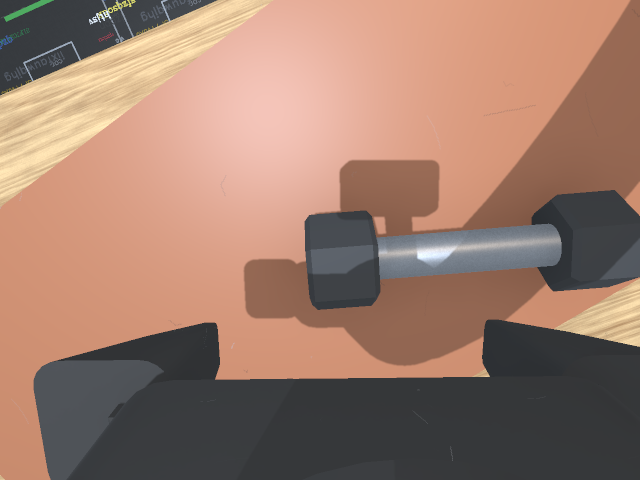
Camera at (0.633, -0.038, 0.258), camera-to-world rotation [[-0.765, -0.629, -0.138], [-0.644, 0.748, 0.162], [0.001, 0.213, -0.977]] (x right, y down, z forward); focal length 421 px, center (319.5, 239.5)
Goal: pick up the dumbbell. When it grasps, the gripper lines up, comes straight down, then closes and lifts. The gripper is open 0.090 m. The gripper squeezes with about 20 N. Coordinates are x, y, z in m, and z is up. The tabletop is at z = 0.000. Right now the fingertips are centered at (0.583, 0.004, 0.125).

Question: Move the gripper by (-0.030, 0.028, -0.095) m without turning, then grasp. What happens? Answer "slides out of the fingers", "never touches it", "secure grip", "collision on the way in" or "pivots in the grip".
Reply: never touches it

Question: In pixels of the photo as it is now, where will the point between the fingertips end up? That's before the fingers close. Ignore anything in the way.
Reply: (346, 334)
